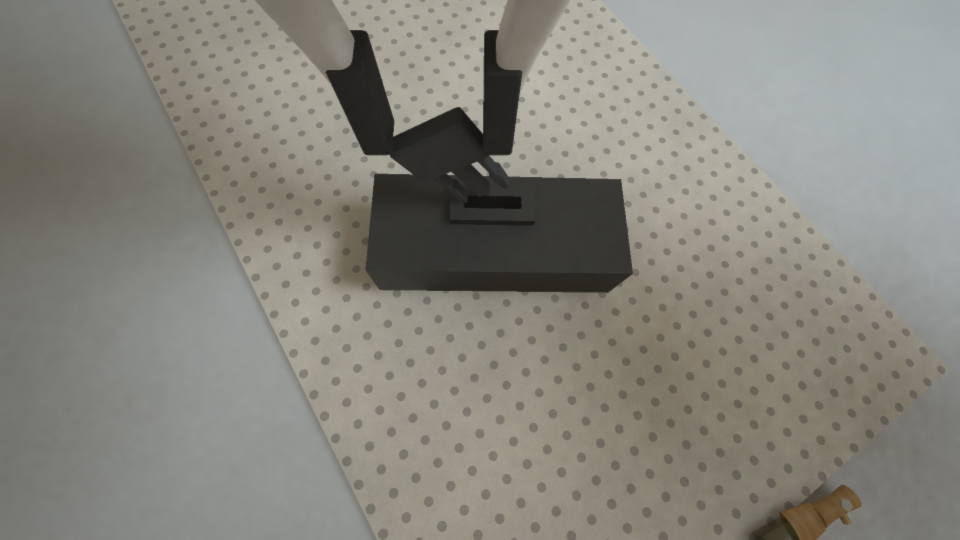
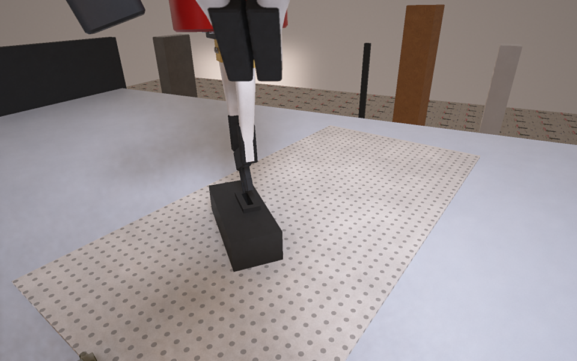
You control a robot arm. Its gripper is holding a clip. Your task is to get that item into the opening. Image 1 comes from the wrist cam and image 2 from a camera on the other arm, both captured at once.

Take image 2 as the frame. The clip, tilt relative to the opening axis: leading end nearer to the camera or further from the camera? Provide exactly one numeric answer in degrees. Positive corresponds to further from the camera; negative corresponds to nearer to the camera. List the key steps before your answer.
If it were straight, the clip would be seen about 62° from end-on
It's seen about 93° from end-on
Its rear end leans 93 - 62 = 31° further from the camera, so its leading end points nearer to the camera
Answer: -31
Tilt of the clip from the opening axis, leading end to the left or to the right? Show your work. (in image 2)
Leading end at (248, 191)
20 mm back along its center line: (243, 167)
If it were straight, that would be at (246, 169)
The difference has a component of 2.7 px to the left
At about 1.26 px/mm, that's 2.7 / 1.26 = 2.1 mm
Its rear end leans asin(2.1 / 20) = 6° that way, so its leading end points to the right
Answer: Right
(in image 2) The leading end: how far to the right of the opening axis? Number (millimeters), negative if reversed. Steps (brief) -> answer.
Leading end at (248, 191), opening at (247, 198)
Gap along the axis ≈ 5.0 mm
Pushed straight in, it lands at (248, 196)
Its miss has a component of 1.5 px to the right
Scale that way ≈ 1.24 px/mm
Offset = 1.5 / 1.24 = 1.2 mm
Answer: 1.2
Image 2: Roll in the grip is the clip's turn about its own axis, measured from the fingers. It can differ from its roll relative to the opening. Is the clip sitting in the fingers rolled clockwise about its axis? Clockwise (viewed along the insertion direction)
No
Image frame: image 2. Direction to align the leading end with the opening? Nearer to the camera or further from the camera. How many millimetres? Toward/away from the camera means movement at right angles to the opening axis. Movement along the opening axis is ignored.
3.2 mm nearer
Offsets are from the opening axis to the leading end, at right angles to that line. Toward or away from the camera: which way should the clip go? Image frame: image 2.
Toward the camera
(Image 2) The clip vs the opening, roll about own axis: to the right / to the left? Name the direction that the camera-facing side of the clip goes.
Right
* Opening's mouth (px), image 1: (492, 202)
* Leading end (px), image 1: (485, 190)
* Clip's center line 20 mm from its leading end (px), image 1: (453, 160)
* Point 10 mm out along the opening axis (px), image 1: (494, 187)
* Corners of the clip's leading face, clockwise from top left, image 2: (242, 192), (248, 190), (253, 189), (248, 192)
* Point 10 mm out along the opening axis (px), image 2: (246, 187)
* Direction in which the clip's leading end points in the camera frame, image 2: [0.19, 0.98, -0.06]
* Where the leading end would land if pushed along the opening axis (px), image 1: (484, 197)
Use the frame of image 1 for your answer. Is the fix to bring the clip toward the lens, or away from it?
Toward the lens, 1.5 mm.
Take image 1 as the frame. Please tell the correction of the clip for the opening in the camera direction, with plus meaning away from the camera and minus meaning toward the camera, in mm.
-1.5 mm
